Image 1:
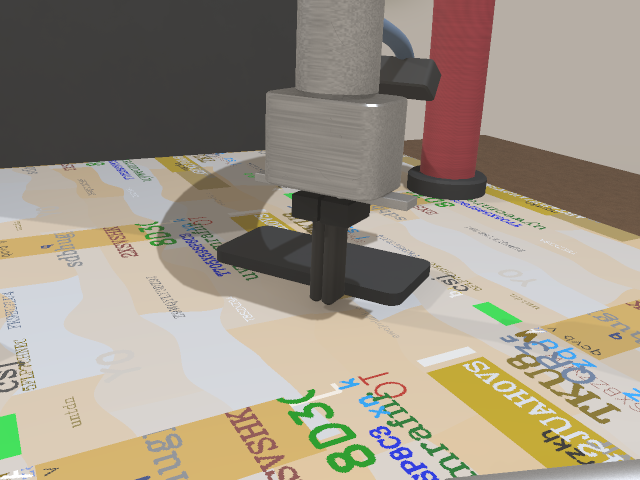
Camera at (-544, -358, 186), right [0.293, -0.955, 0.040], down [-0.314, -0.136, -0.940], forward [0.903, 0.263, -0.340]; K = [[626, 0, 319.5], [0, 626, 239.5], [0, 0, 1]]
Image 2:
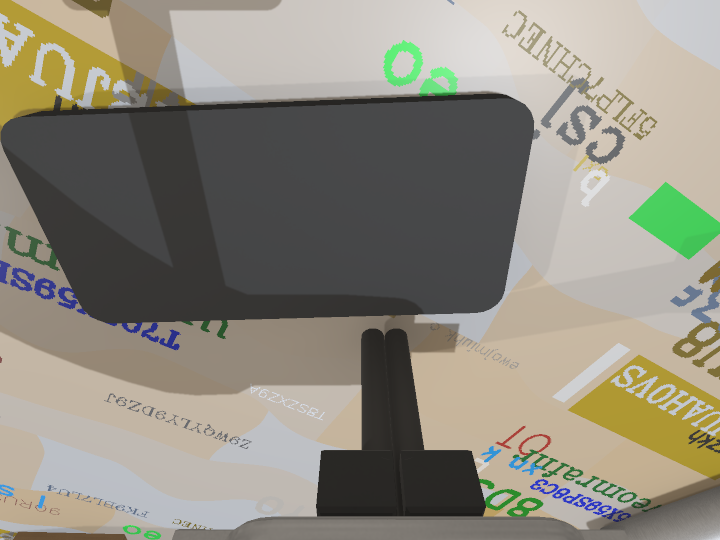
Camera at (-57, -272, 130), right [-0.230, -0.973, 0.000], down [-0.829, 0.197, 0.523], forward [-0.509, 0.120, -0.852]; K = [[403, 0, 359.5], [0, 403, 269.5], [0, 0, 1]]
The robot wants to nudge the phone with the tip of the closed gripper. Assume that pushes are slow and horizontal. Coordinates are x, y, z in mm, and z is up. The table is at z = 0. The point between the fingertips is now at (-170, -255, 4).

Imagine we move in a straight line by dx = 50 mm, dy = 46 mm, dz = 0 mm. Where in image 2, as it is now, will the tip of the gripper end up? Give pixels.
(231, 267)

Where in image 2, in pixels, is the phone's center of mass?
(281, 222)

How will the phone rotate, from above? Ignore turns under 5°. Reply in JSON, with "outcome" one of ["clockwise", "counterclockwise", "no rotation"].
{"outcome": "clockwise"}
